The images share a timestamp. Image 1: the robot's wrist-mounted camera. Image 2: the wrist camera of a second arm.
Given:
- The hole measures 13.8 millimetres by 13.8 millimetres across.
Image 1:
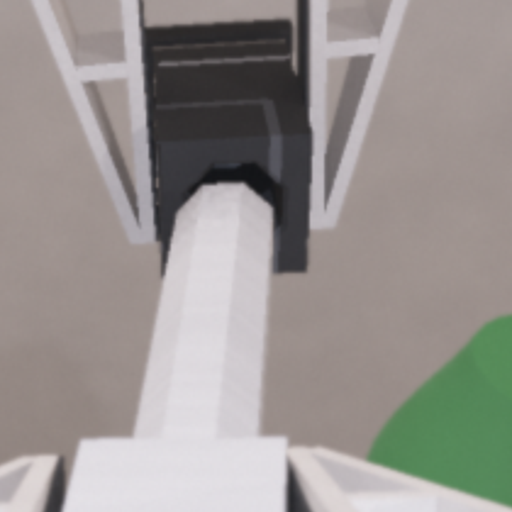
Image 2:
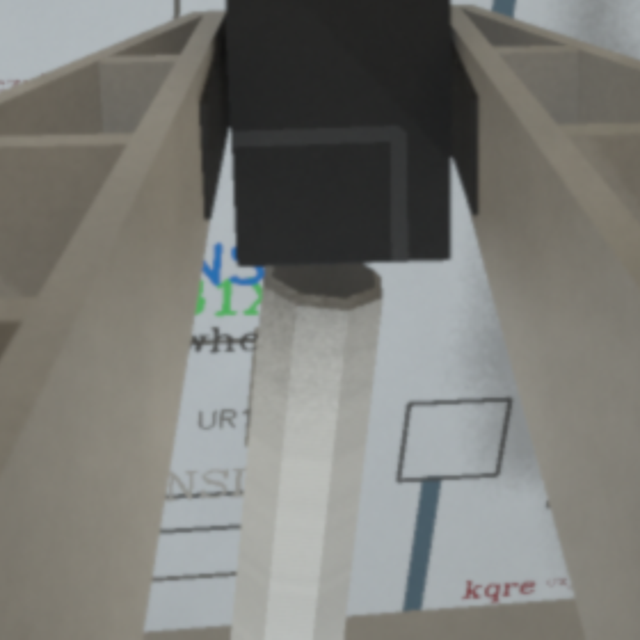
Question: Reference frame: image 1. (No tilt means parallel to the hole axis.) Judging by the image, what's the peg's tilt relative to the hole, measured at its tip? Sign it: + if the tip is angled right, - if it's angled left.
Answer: 7°
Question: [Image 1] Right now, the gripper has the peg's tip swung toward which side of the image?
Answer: Right
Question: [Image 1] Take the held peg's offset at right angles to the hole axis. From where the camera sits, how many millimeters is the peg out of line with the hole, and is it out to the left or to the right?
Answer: 1.6 mm, to the left
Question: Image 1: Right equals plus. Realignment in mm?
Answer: 1.6 mm
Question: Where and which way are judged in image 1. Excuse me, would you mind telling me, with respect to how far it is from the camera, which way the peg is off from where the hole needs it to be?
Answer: Too near the camera
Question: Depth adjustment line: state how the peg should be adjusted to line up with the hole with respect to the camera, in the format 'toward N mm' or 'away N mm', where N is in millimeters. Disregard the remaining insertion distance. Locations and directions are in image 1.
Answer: away 0.7 mm
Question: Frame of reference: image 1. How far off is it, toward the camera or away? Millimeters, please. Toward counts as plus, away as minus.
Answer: +0.7 mm
